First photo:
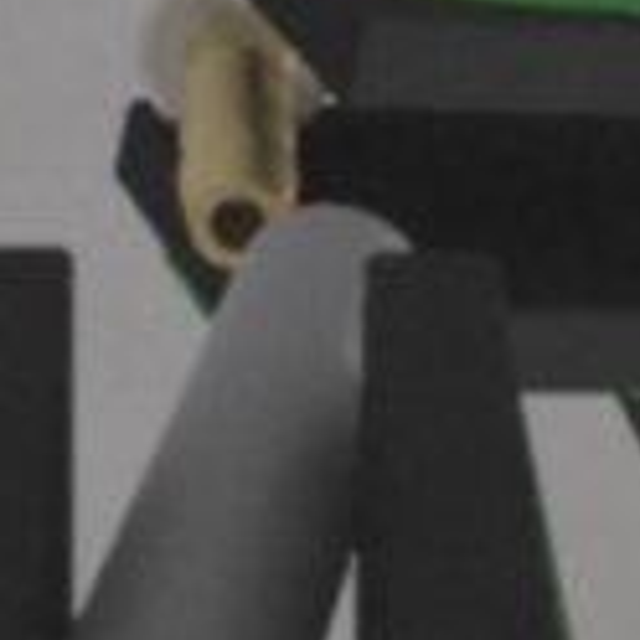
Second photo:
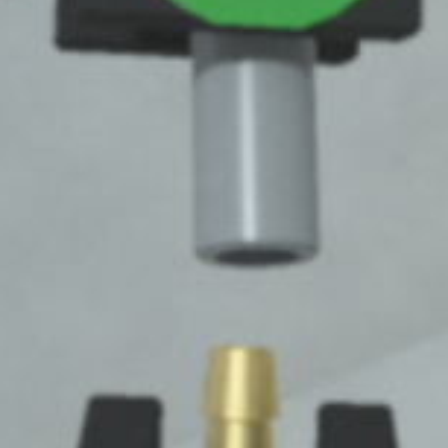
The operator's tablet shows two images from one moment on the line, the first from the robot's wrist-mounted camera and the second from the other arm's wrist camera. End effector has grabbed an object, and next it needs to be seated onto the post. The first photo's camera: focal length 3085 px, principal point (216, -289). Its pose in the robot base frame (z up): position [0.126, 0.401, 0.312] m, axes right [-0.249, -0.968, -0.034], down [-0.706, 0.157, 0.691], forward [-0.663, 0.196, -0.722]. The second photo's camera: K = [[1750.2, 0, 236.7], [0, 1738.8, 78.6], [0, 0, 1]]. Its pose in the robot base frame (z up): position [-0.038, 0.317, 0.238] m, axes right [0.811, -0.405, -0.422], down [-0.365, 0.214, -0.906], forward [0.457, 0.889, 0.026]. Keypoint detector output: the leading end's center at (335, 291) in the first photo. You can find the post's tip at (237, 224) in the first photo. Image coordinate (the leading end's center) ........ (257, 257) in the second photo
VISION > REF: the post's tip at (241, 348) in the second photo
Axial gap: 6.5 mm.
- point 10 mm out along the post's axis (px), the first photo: (237, 326)
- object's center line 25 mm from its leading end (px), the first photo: (215, 599)
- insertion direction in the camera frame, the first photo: [0.01, -0.29, 0.96]
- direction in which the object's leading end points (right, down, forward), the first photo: [0.21, -0.28, 0.93]
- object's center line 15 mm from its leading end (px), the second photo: (252, 52)
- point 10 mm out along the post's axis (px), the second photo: (246, 208)
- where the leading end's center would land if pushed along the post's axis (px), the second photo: (254, 352)
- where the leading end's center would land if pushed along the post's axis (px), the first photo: (330, 226)

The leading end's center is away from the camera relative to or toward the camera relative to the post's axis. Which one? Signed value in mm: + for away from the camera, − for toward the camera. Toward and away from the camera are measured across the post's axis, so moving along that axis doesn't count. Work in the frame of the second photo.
-4.3

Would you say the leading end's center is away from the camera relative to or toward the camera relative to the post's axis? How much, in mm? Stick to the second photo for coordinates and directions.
toward, 4.3 mm

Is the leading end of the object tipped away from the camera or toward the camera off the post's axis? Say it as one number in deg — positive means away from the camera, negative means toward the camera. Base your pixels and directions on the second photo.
-12

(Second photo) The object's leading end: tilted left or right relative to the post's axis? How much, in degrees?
right, 3 degrees

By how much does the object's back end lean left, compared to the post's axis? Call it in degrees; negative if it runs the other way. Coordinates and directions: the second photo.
3

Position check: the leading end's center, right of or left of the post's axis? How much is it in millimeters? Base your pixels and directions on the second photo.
right, 0.9 mm

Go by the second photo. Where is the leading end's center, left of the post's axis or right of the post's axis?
right
